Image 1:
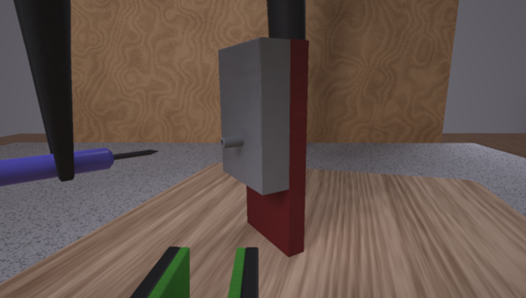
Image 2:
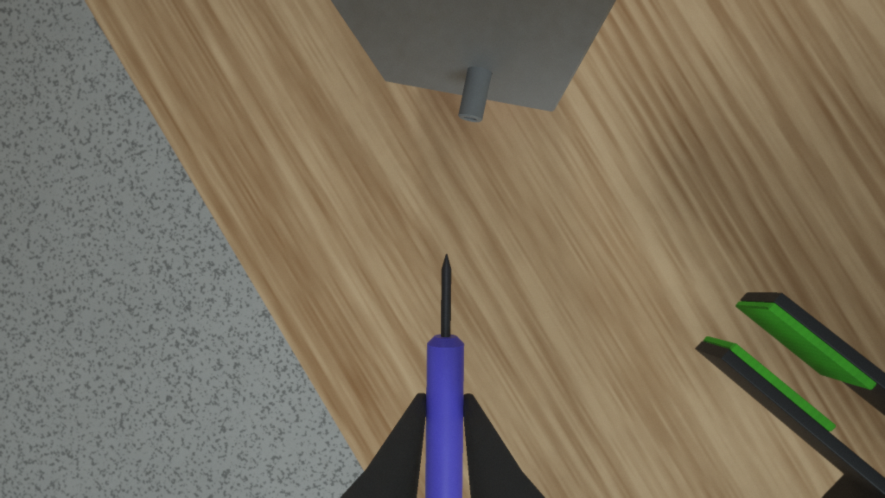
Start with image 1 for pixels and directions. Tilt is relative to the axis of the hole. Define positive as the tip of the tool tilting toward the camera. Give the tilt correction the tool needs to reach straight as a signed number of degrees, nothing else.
11
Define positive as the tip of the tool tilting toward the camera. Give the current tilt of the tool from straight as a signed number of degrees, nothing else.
-11
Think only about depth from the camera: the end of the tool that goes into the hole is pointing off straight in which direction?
Away from the camera
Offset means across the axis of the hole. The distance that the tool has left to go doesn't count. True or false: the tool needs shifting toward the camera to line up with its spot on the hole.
False
